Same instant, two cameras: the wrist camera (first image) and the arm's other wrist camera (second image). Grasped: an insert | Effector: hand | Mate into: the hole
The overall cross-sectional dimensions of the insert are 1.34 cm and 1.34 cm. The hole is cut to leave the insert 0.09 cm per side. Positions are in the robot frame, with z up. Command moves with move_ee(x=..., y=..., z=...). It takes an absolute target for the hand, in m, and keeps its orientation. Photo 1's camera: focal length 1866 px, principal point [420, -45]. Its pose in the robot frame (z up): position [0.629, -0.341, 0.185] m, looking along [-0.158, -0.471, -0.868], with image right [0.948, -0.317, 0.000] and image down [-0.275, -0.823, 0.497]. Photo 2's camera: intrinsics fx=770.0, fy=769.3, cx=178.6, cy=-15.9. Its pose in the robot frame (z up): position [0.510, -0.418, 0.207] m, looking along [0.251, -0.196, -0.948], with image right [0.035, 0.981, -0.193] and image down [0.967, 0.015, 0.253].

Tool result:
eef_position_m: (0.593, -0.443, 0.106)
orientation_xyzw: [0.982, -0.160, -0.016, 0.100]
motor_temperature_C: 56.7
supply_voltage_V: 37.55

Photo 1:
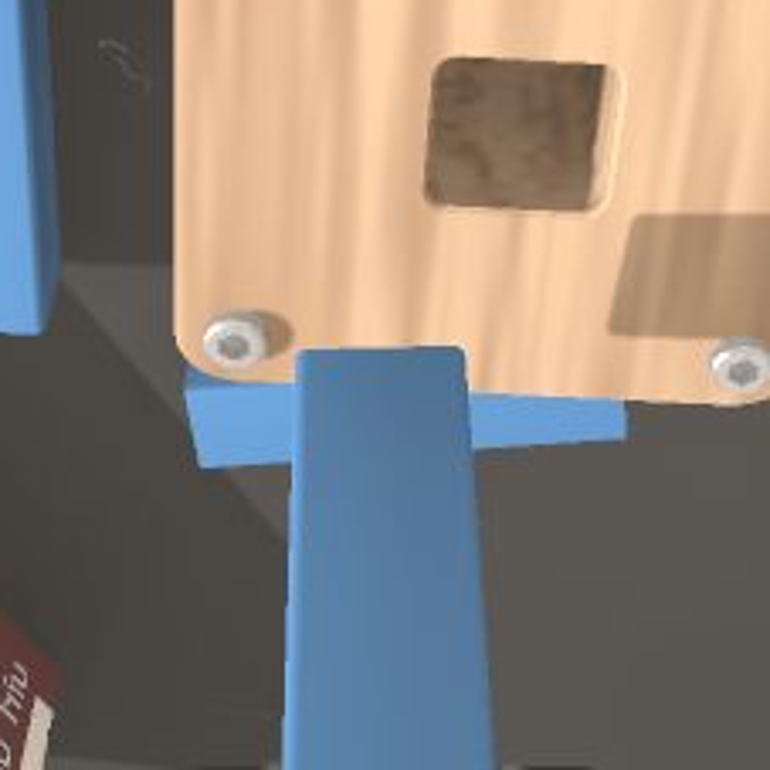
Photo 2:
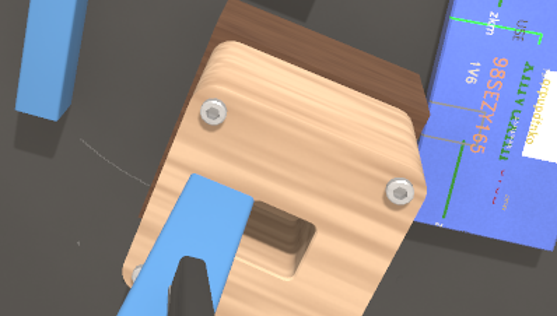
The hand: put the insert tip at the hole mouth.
move_ee(x=0.609, y=-0.433, z=0.090)
